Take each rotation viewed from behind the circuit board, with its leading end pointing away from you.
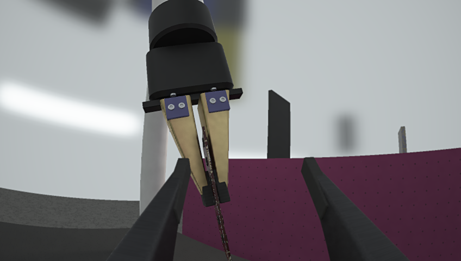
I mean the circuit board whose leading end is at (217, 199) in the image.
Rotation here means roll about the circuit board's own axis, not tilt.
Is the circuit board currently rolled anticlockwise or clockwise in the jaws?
anticlockwise
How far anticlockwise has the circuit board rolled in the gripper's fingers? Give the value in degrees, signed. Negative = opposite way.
+2
